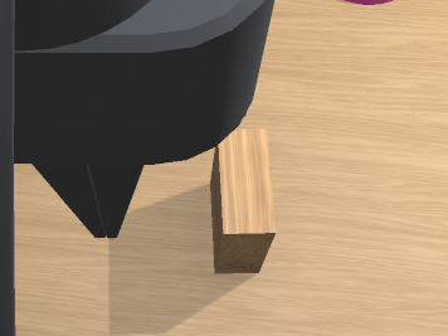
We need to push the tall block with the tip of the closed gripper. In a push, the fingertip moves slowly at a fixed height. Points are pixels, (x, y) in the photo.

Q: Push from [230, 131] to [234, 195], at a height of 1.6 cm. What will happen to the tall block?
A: It slides along with almost no turn.
